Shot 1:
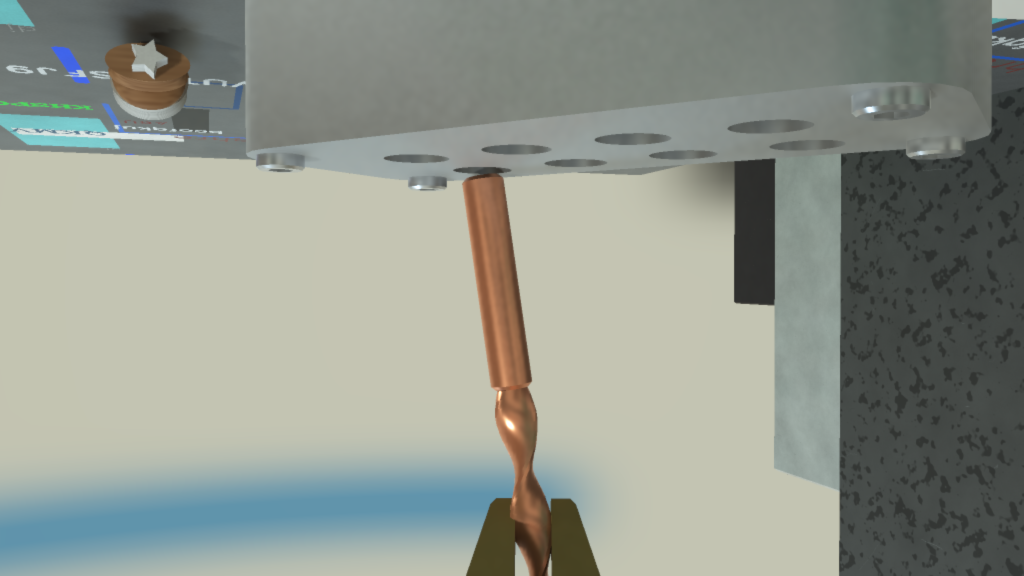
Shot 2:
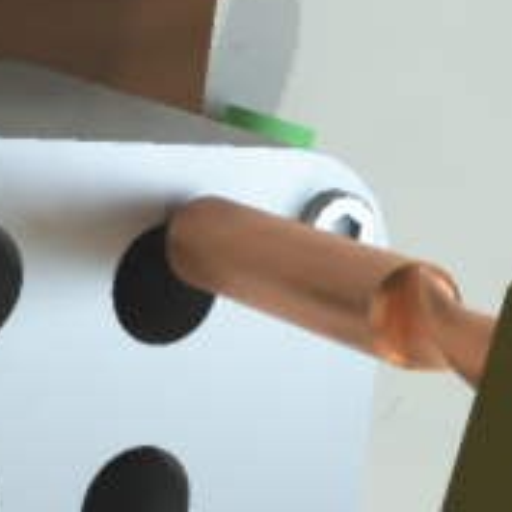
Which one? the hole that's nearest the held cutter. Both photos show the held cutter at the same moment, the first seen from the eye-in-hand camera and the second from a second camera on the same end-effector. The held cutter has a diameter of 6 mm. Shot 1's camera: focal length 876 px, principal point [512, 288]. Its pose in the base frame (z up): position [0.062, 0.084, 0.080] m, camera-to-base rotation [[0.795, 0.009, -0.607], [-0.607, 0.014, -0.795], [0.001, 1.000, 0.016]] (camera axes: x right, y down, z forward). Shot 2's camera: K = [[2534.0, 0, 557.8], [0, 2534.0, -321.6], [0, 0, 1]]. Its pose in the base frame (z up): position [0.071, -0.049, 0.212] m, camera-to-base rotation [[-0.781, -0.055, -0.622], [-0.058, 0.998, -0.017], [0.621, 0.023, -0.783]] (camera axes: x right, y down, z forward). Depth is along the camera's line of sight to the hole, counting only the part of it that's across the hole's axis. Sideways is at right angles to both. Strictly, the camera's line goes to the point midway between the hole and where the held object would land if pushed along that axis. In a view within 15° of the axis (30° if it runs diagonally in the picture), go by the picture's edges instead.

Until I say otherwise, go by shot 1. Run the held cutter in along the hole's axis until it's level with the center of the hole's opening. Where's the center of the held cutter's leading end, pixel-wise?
[482, 173]
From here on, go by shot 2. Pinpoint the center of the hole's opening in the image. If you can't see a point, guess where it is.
[167, 283]
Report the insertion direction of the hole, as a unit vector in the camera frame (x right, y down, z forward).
[-0.62, -0.02, 0.78]
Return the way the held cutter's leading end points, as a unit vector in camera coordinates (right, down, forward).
[-0.52, 0.05, 0.85]
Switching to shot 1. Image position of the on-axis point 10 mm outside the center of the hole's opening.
[482, 242]
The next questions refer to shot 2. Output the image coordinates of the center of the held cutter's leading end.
[204, 239]
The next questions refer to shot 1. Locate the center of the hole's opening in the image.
[482, 170]
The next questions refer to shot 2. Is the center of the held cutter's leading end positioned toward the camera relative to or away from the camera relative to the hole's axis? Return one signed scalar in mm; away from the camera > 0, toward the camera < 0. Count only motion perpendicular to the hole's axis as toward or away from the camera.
+1.1
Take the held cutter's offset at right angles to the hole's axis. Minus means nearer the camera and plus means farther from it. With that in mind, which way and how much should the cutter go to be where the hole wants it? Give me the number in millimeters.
-1.1 mm
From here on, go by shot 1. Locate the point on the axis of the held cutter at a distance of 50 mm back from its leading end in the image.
[531, 523]
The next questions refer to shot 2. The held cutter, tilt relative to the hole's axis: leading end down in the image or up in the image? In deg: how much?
0 degrees
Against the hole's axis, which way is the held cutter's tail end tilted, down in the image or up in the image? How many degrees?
0 degrees
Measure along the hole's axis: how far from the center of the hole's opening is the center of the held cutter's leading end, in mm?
0.5 mm
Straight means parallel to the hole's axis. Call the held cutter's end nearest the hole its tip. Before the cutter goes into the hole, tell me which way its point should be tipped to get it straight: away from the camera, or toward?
Toward
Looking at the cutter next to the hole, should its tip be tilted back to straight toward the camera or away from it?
Its tip should be tilted back toward the camera.
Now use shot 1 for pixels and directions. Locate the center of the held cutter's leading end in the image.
[482, 176]
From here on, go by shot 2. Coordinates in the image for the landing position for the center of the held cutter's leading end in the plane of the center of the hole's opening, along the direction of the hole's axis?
[200, 238]
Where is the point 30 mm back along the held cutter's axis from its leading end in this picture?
[415, 316]
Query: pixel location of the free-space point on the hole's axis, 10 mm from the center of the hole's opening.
[246, 316]
